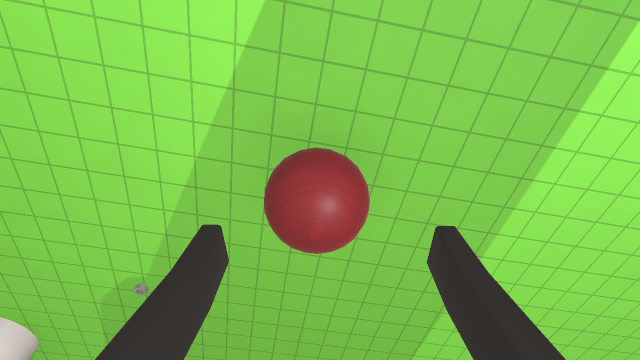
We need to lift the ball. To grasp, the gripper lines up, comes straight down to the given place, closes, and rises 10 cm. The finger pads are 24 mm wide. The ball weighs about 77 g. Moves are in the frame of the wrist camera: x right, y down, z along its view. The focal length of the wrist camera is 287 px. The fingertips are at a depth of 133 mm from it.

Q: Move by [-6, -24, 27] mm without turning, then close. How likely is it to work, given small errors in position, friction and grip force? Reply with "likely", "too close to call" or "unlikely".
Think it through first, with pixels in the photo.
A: Open fingertips: [229, 190] and [400, 191]
Their height above the table: 39 mm
Way in: clear.
The fingers overlap it by 24 mm from their tips.
Width at the pads: 59 mm
Once gripped, the pads press on it about 15° from head-on.
Weight: about 77 g
Center of mass: [316, 200], 11 mm horizontally from the middle of where it's gripped
The pads can hold that.
Answer: likely

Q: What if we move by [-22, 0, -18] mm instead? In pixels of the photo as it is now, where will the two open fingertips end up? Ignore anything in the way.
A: [155, 255] and [392, 257]

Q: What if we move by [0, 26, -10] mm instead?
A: [217, 311] and [438, 313]

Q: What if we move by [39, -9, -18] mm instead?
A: [308, 233] and [547, 234]
